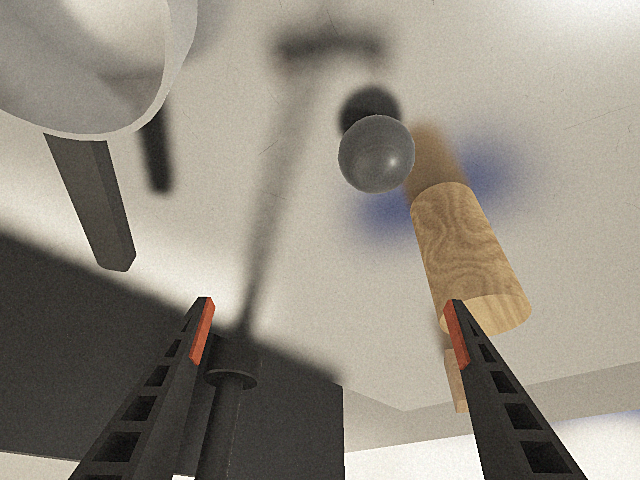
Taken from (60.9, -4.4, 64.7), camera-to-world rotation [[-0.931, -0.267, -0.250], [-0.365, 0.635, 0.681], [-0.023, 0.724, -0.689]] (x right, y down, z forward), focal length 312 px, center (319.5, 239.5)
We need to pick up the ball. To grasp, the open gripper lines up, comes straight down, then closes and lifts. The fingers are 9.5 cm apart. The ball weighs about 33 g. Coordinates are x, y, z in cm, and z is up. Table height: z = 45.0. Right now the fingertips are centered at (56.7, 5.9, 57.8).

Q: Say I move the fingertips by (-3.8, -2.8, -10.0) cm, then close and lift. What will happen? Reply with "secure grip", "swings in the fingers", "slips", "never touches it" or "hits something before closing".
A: secure grip
